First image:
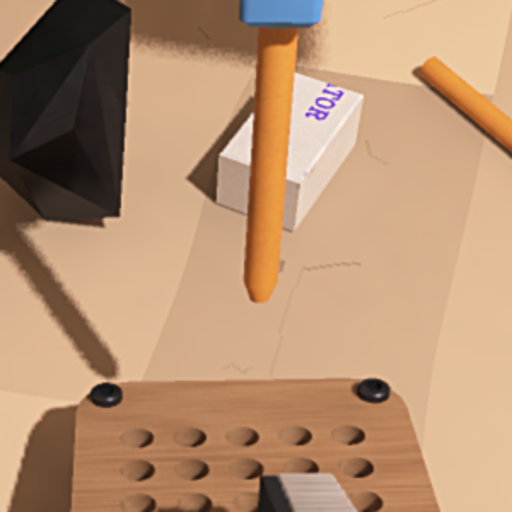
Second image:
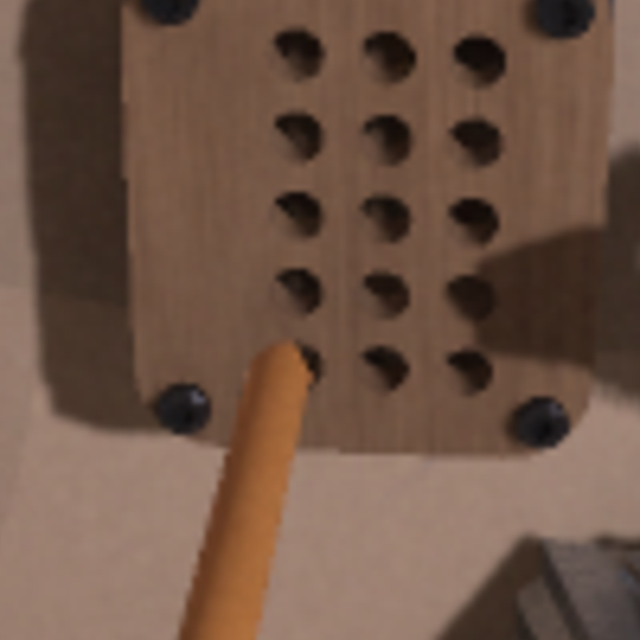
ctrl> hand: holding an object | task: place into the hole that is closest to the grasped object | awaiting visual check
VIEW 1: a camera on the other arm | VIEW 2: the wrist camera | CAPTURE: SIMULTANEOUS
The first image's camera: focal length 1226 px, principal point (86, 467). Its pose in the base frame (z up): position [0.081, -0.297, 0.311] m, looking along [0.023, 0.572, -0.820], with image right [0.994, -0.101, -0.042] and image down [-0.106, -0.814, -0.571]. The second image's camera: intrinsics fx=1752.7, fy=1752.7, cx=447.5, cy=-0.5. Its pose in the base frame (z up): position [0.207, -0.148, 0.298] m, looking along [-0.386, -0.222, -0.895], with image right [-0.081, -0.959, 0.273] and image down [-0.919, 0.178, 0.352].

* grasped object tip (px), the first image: (259, 298)
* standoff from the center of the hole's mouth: 29.2 mm
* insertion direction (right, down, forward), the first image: [0.04, 0.79, 0.61]
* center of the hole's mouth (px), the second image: (296, 216)
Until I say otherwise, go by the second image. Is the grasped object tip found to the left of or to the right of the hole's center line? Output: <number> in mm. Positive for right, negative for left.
+1.7
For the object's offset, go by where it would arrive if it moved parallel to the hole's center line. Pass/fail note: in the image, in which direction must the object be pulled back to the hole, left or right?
Left
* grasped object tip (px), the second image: (283, 355)
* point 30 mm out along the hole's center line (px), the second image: (261, 372)
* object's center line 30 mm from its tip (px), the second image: (233, 569)
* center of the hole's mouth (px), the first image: (242, 436)
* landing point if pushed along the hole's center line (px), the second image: (314, 205)
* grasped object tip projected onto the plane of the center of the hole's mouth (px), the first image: (251, 443)
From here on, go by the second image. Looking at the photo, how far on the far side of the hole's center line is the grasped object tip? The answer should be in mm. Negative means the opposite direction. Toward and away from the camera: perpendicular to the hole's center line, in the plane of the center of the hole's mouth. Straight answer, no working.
-1.7
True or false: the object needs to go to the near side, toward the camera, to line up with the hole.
False
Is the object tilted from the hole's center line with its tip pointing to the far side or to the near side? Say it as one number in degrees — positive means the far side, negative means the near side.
+1
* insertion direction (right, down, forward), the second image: [0.03, -0.36, 0.93]
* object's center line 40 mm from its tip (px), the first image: (276, 51)
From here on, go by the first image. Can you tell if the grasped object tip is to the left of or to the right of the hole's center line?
right
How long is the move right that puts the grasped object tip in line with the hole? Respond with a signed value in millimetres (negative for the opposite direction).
-1.6
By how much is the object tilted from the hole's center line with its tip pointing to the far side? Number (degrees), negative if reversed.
-1
